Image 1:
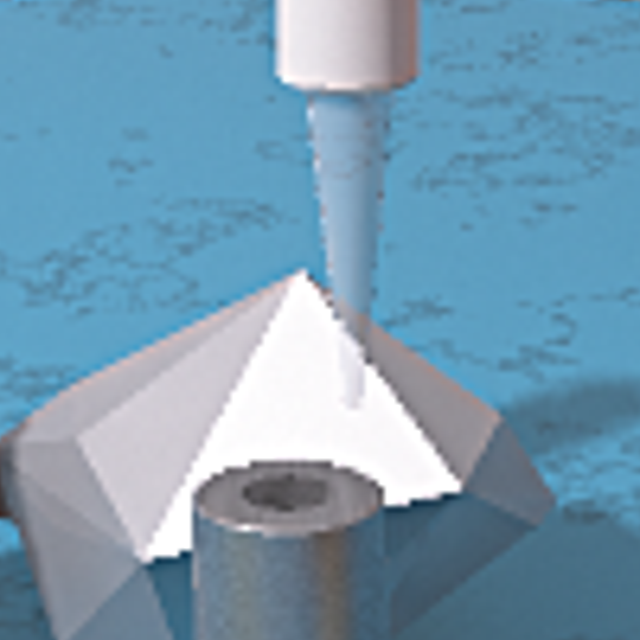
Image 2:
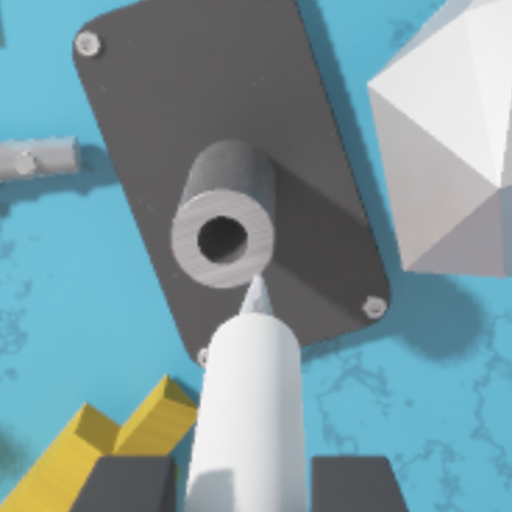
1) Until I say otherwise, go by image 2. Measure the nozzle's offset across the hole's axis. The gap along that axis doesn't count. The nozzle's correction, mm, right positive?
-8.1 mm

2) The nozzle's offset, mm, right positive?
8.1 mm

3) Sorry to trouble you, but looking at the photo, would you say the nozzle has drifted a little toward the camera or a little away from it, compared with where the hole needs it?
away
